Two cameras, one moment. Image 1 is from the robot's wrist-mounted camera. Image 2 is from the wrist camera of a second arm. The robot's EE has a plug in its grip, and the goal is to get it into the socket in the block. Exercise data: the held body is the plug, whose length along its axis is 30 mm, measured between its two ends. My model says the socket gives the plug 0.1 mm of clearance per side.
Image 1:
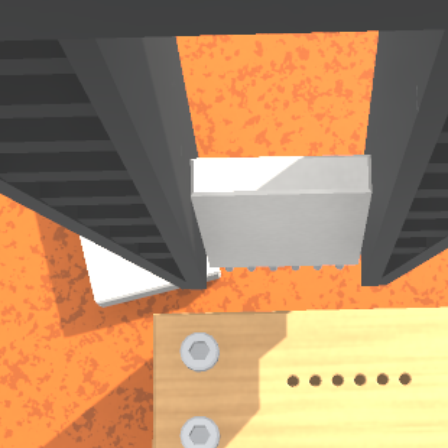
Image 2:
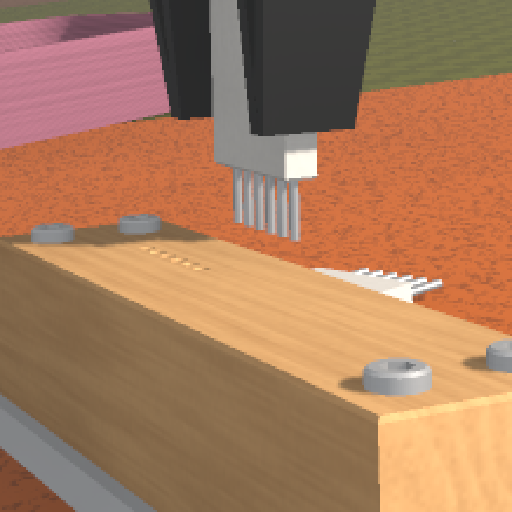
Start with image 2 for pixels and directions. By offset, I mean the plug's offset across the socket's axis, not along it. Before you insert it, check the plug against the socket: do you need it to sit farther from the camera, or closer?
Closer
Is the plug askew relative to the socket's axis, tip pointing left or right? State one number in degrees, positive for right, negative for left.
0
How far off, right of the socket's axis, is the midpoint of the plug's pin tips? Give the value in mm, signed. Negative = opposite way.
+9.1
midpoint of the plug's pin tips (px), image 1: (284, 266)
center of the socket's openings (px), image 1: (348, 380)
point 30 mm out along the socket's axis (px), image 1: (360, 320)
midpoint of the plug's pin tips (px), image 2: (265, 230)
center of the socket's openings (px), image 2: (173, 258)
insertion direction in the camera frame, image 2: [0.03, 1.00, 0.04]
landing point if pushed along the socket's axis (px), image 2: (265, 232)
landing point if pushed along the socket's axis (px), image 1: (284, 267)
